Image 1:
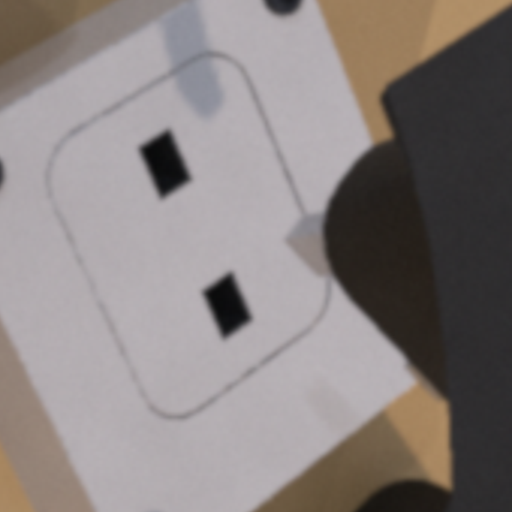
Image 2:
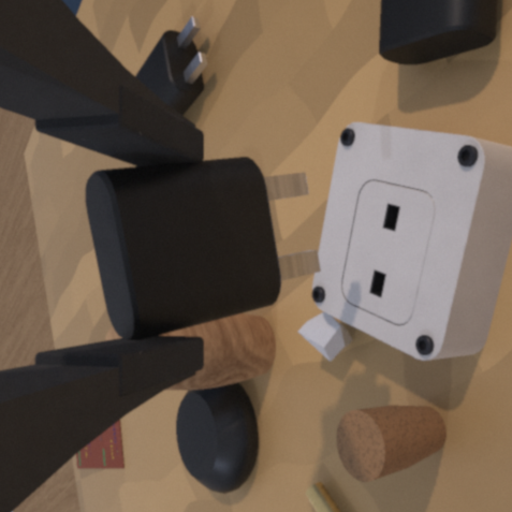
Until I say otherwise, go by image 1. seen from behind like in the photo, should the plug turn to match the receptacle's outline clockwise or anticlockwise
clockwise
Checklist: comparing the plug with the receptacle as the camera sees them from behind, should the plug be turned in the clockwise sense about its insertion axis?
Yes
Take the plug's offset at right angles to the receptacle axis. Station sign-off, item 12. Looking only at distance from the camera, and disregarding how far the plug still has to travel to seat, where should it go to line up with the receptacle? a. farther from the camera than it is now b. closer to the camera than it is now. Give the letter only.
b
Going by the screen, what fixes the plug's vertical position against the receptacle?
Bring it higher
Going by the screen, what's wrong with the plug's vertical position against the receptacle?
It's low
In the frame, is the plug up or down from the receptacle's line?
It's down from the line in the frame.
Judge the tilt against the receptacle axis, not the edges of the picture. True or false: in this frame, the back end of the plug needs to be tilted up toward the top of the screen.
False
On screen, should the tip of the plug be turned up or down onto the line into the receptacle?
up
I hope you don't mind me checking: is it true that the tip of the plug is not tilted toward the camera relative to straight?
Yes
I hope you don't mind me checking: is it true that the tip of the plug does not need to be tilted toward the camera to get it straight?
No
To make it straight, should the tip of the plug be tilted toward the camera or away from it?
The tip should be tilted 7° toward the camera.
